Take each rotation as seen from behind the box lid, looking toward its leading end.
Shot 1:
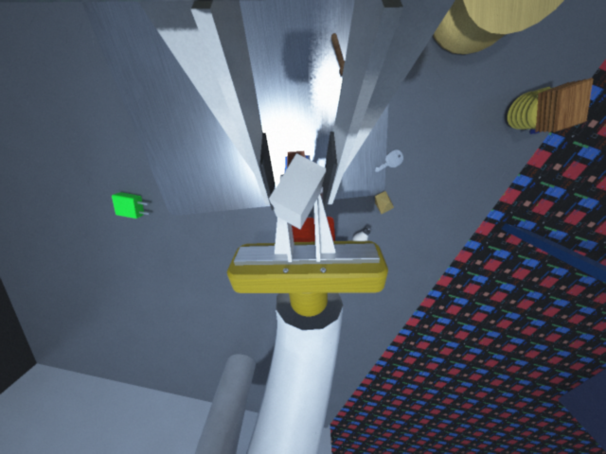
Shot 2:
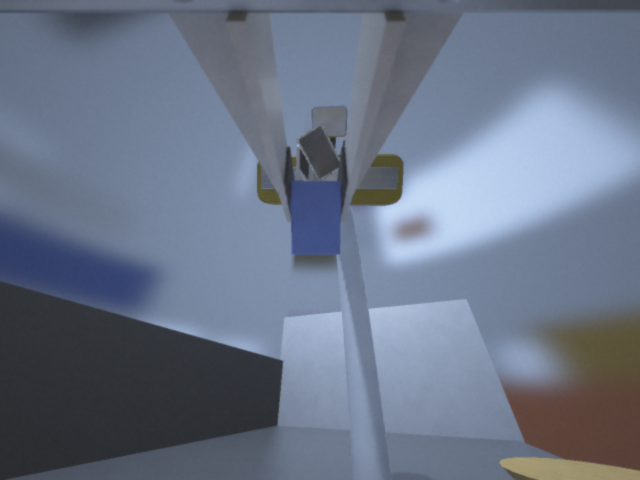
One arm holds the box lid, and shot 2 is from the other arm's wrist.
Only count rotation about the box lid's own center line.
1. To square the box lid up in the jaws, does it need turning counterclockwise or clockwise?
counterclockwise
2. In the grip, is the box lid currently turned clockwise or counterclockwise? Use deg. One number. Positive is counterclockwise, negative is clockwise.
-29.3
